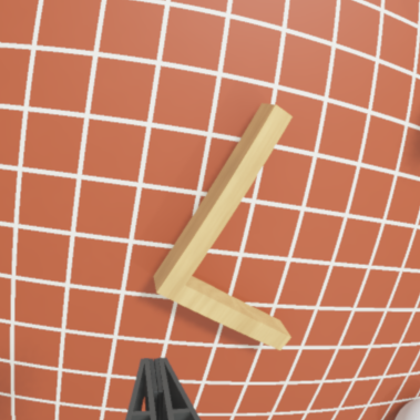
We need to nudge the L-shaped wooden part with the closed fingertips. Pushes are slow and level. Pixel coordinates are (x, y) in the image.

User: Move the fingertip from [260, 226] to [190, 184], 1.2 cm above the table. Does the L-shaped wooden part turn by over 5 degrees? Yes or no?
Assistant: Yes

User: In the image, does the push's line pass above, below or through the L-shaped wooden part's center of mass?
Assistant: Above it
